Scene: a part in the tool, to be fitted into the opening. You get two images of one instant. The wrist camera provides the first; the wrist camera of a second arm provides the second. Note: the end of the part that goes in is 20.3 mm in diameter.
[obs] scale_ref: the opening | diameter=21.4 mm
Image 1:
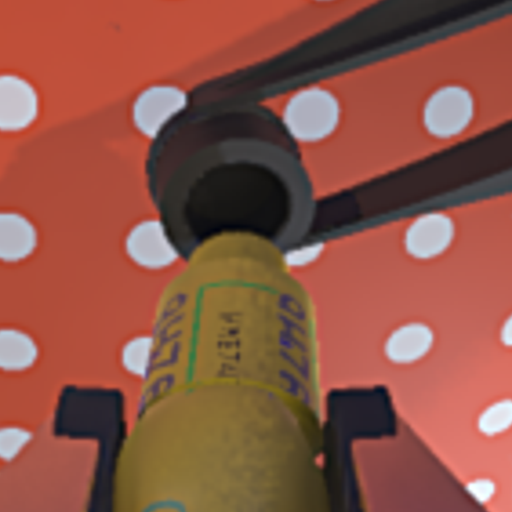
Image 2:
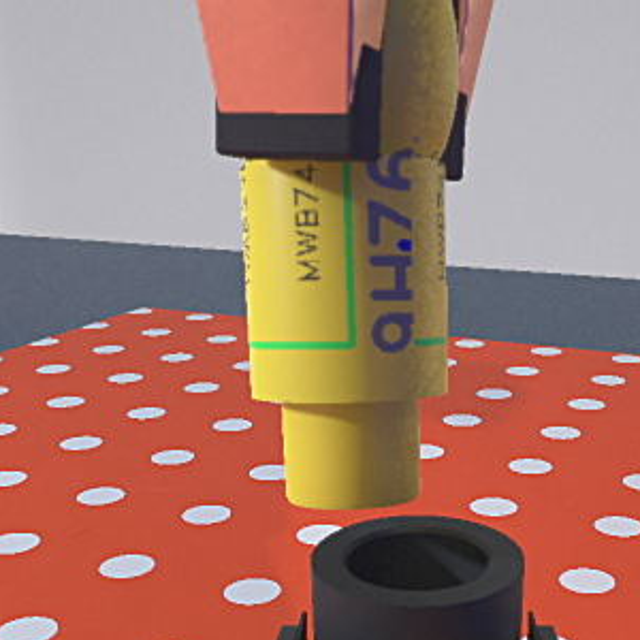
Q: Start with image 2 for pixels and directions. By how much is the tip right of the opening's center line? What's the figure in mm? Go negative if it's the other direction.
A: -9.4
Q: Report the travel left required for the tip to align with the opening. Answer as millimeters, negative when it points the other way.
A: -9.4
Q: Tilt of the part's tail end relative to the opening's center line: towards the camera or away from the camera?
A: Away
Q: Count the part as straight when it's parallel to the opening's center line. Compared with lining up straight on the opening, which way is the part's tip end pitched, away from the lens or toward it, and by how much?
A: Toward the lens, 12°
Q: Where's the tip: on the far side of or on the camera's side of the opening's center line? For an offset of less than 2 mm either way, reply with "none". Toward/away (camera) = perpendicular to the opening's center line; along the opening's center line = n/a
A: Far side
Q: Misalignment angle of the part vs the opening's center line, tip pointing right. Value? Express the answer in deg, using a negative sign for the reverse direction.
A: +1
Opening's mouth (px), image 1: (238, 209)
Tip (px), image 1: (238, 271)
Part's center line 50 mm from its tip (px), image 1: (228, 452)
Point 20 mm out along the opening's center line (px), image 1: (255, 257)
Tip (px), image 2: (353, 497)
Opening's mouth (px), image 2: (417, 556)
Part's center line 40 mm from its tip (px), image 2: (344, 222)
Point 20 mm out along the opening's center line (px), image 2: (417, 429)
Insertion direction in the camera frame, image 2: [0.00, 0.92, 0.39]
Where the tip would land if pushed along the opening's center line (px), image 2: (355, 544)
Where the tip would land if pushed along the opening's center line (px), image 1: (232, 253)
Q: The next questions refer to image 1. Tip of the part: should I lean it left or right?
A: Left.
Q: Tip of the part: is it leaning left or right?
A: Right.
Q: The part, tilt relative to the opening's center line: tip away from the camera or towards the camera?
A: Towards
